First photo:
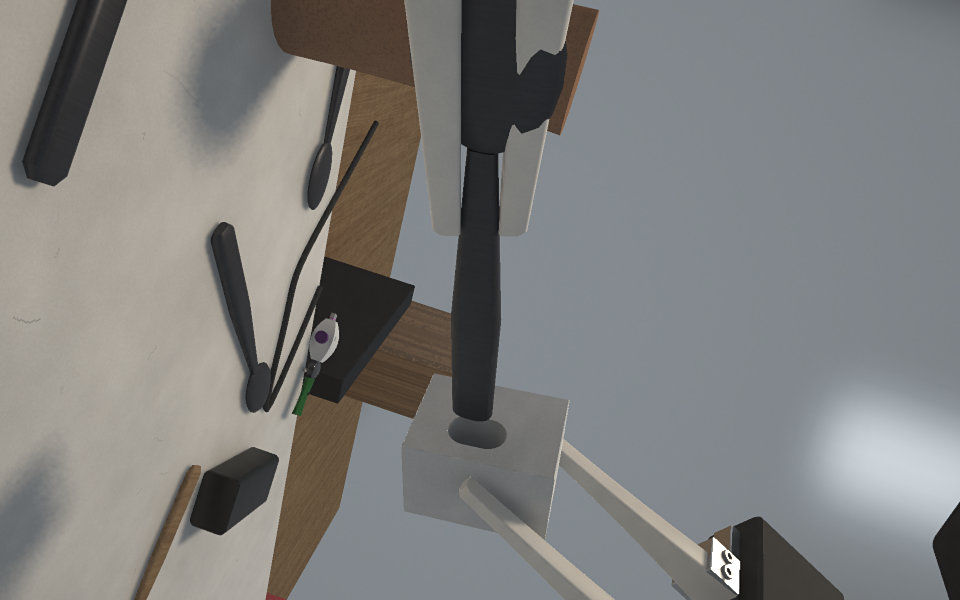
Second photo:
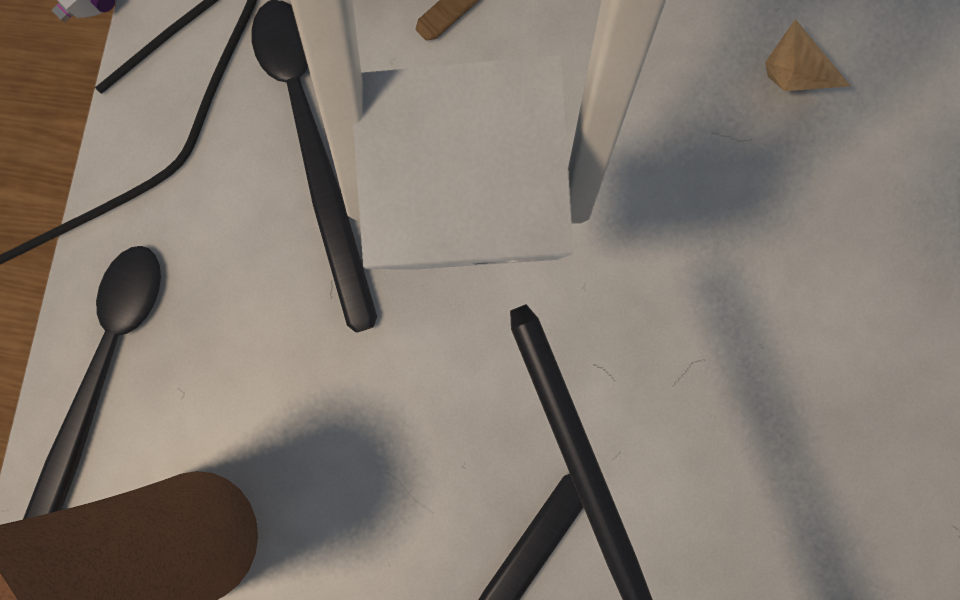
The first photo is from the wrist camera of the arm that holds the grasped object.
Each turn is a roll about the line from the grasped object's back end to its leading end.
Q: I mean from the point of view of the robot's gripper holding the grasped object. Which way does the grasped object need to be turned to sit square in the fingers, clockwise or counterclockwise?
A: counterclockwise
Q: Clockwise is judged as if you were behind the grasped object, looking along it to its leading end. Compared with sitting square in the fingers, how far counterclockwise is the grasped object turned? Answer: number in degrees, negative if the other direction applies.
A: -15
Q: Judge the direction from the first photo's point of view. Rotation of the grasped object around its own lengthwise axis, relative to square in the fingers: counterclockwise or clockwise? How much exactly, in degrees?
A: clockwise, 15 degrees
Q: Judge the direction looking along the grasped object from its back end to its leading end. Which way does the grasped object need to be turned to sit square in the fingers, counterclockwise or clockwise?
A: counterclockwise
